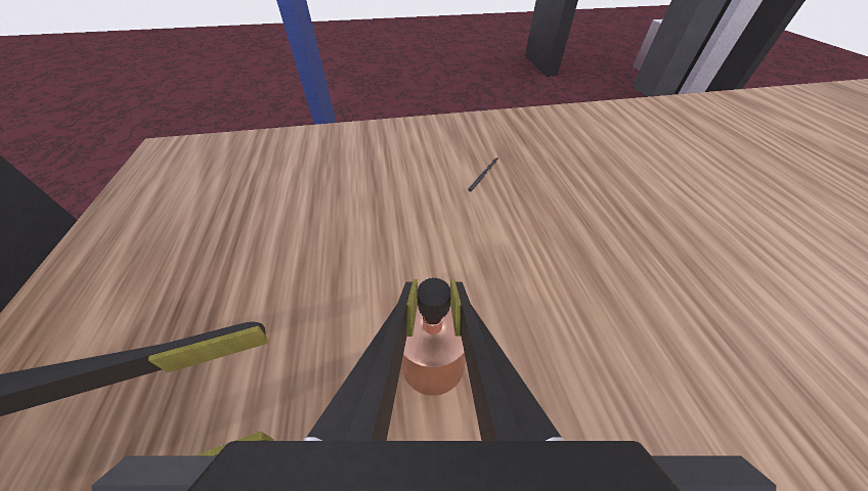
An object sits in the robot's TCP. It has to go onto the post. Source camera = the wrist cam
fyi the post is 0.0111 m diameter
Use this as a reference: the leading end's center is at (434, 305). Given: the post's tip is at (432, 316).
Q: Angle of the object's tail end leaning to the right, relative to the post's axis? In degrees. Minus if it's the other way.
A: 0
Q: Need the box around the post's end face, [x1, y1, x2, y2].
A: [422, 307, 443, 325]
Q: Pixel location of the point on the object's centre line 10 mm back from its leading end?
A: (434, 294)
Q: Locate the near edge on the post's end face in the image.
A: (432, 325)
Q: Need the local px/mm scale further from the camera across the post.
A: 1.7
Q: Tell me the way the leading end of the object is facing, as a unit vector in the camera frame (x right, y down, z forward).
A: [0.00, 0.66, 0.75]
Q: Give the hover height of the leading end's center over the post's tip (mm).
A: 11.8
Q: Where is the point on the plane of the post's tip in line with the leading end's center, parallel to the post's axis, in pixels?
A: (434, 316)
